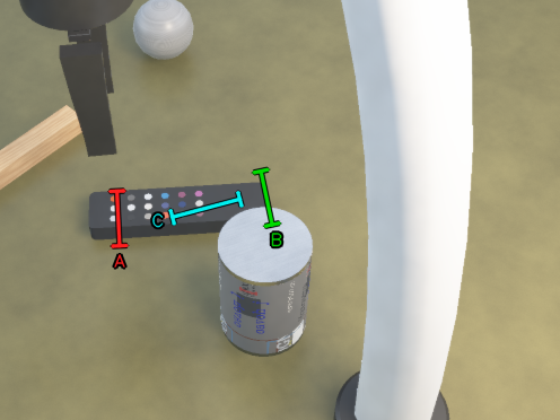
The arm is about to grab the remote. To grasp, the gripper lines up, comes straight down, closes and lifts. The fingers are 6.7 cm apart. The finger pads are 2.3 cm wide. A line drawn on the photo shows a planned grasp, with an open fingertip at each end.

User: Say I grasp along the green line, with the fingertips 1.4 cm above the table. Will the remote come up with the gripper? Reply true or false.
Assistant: true
